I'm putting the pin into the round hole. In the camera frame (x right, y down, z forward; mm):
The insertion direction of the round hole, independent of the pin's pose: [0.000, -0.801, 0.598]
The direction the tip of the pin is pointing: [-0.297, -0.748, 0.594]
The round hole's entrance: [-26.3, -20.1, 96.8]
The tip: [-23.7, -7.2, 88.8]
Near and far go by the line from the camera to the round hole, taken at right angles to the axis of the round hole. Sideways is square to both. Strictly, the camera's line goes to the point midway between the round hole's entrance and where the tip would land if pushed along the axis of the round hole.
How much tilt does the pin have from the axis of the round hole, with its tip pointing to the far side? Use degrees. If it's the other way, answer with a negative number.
8
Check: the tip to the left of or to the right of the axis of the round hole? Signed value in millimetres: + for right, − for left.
3
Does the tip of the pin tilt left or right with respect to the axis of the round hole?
Left
